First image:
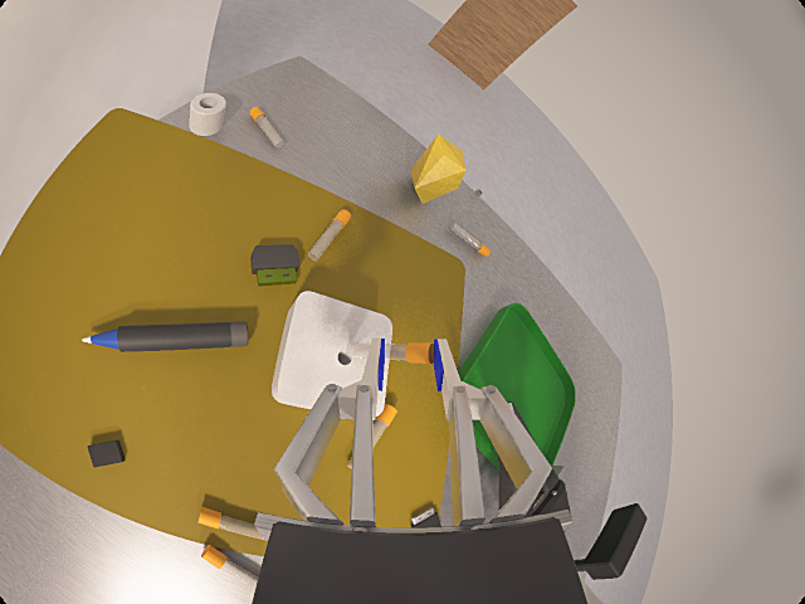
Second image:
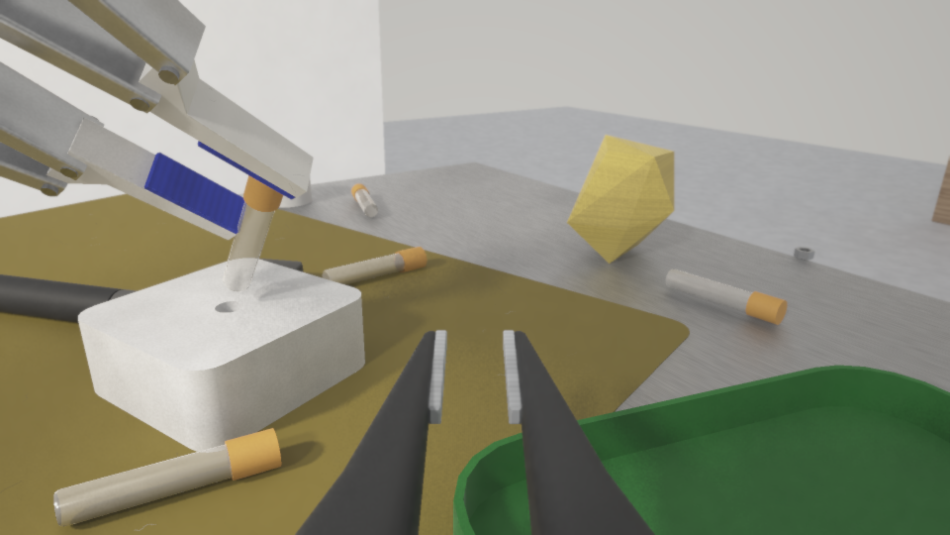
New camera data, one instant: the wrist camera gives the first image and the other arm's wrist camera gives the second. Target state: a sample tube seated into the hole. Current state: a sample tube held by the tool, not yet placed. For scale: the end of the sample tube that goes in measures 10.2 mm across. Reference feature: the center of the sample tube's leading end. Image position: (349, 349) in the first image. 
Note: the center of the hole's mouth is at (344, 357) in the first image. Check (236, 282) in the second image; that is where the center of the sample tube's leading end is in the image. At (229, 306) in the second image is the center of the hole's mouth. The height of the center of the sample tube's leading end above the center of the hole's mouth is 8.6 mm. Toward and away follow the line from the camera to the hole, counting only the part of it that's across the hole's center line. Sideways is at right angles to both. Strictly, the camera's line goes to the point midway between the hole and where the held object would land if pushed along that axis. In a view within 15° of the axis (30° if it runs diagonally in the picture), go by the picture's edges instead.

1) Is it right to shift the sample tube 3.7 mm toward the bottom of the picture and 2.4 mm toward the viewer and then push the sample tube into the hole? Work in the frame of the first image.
Not yet. Swing the sample tube's rear end 23.2° toward the top of the picture and 25.8° toward the viewer, pivoting on its tip. Then make that move, and guide it straight in.
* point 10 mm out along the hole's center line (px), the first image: (350, 355)
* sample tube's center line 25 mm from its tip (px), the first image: (381, 351)
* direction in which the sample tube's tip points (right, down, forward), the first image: [-0.90, 0.03, 0.44]
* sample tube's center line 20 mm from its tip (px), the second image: (247, 247)
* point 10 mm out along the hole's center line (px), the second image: (226, 282)
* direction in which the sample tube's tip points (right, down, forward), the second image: [-0.43, 0.64, 0.64]
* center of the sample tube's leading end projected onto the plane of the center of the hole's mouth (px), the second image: (239, 302)
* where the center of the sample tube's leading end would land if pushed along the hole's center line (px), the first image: (345, 351)
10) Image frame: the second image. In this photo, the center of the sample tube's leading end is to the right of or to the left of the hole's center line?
right
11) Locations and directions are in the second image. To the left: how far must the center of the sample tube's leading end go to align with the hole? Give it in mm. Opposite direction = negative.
+3.5
